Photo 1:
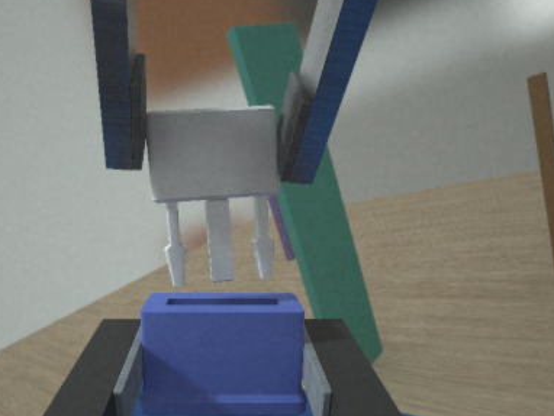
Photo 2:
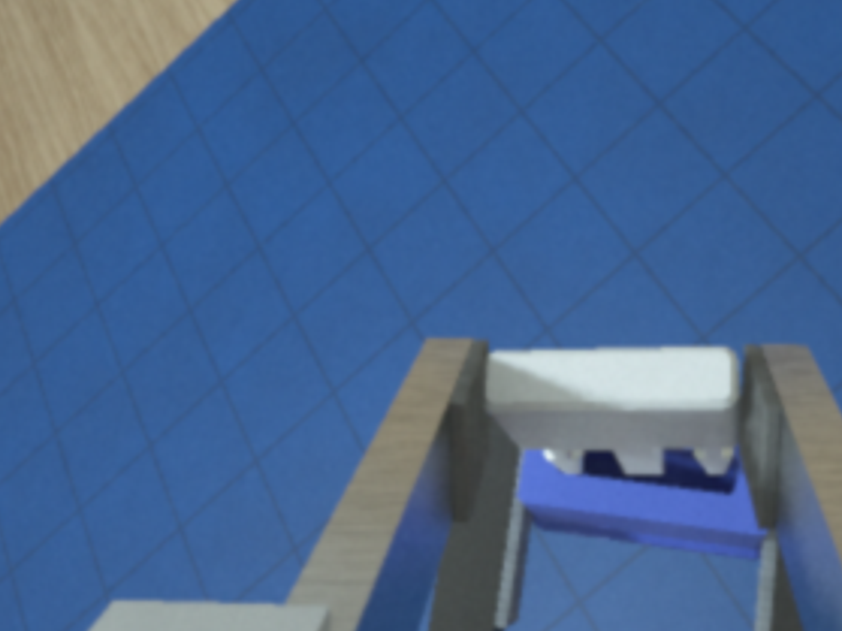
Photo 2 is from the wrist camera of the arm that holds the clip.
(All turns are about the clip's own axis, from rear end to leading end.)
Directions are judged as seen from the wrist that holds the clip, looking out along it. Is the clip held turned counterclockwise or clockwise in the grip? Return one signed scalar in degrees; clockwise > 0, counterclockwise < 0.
0
